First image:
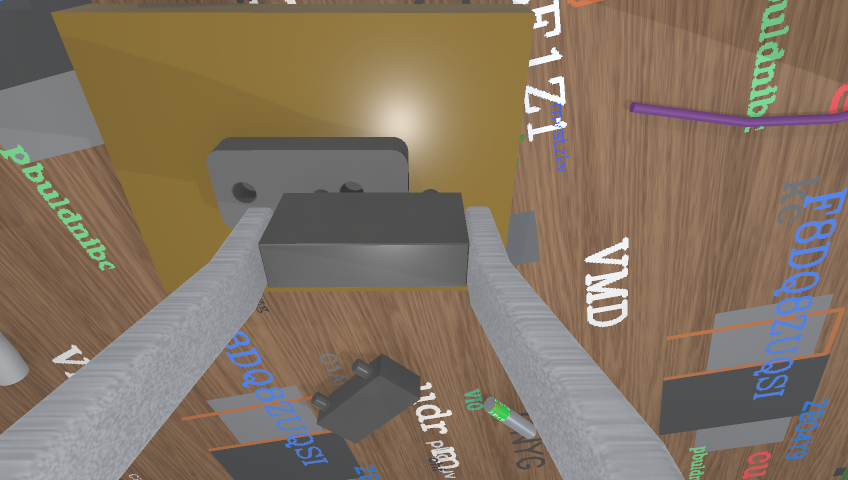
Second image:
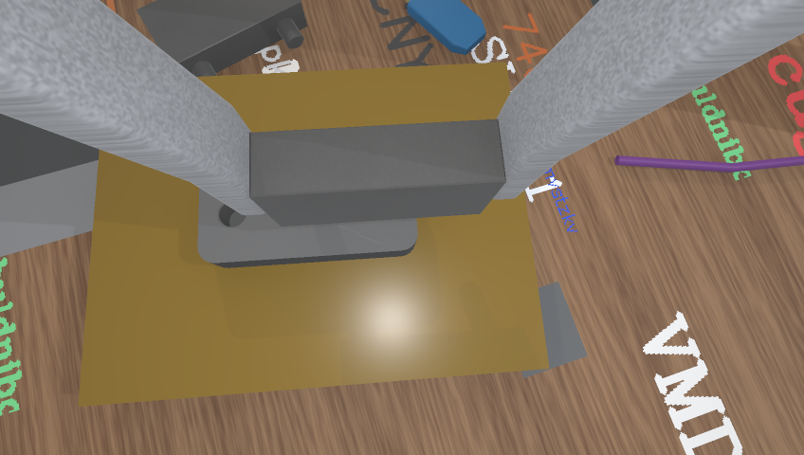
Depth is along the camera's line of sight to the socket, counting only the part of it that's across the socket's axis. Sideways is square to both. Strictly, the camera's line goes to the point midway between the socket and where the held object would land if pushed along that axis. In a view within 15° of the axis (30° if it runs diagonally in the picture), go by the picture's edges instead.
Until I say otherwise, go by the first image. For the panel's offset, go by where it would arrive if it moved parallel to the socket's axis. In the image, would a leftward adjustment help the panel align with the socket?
Yes
